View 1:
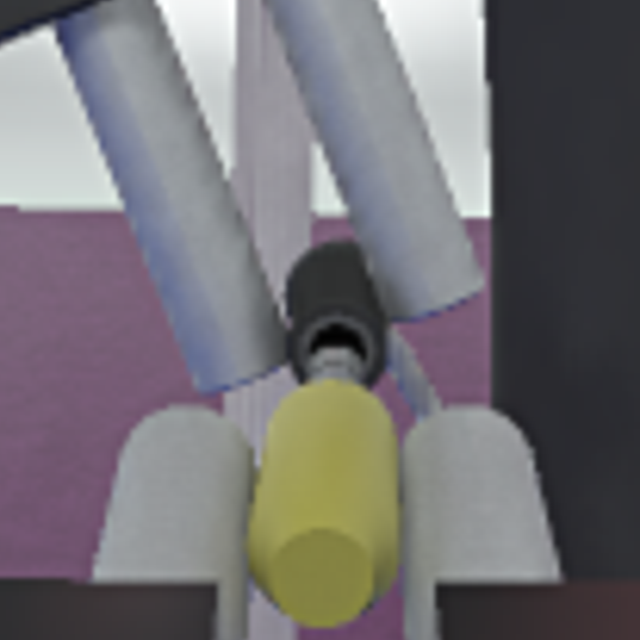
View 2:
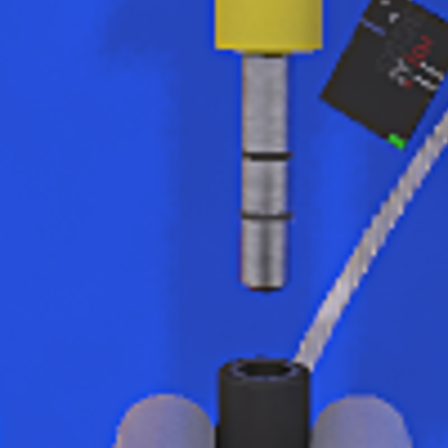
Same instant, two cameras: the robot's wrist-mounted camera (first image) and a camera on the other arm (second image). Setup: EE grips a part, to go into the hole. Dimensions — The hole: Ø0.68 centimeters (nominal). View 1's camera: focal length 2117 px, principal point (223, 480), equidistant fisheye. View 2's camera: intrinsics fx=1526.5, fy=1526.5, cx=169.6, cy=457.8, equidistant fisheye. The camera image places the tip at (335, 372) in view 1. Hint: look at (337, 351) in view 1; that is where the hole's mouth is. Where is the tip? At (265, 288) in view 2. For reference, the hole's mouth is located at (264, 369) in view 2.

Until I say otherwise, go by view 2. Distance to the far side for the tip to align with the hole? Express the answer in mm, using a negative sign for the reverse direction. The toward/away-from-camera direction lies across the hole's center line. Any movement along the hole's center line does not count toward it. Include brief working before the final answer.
View 2: tip at (265, 288), hole at (264, 369)
View 1: tip at (335, 372), hole at (337, 351)
Let g be the gap along the axis, d the offset away from view 2's camera, and s the offset to the right in view 2
s ≈ 0.0 mm
In view 2 it looks 10.2 mm out along the axis: 0.96 g + 0.29 d = 10.2
In view 1 it looks 2.3 mm out along the axis: 0.23 g + 0.88 d + 0.41 s = 2.3
Solving: g = 10.7 mm, d = -0.2 mm
Answer: 0.2

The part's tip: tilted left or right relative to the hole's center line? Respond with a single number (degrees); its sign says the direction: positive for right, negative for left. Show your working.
Tip at (265, 288)
30 mm back along its center line: (268, 47)
If it were straight, that would be at (268, 47)
The difference has a component of 0.4 px left
At about 8.34 px/mm, that's 0.4 / 8.34 = 0.0 mm
Its tail end leans asin(0.0 / 30) = 0° that way
Answer: 0

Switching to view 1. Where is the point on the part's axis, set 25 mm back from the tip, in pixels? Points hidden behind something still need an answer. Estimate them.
(331, 430)

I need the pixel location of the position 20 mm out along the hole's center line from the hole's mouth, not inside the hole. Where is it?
(334, 393)

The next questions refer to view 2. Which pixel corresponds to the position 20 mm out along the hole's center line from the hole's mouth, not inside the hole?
(267, 214)

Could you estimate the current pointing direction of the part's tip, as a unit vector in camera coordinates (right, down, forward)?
[0.00, 0.94, 0.35]

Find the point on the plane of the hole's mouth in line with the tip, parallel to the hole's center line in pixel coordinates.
(264, 370)

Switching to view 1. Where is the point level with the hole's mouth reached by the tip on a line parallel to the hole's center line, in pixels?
(337, 350)
